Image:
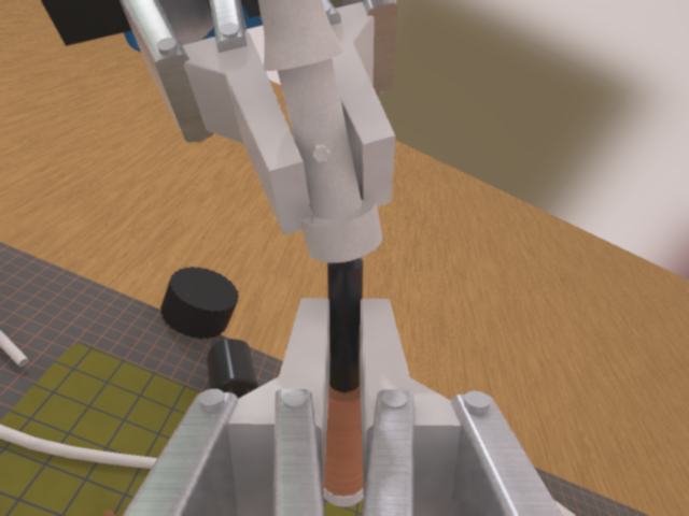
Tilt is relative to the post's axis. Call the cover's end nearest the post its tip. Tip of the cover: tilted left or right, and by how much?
Right by 12°
